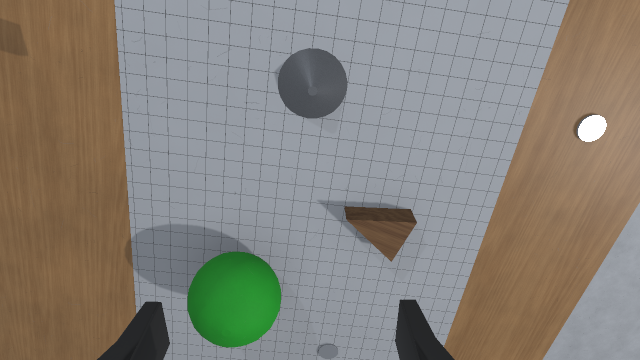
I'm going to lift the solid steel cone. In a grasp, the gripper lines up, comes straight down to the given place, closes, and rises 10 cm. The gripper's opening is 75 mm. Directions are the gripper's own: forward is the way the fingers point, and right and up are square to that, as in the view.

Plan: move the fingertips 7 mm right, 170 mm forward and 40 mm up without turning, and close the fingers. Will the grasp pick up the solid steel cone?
No

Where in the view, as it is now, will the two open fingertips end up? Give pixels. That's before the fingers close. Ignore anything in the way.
(252, 90) and (363, 91)
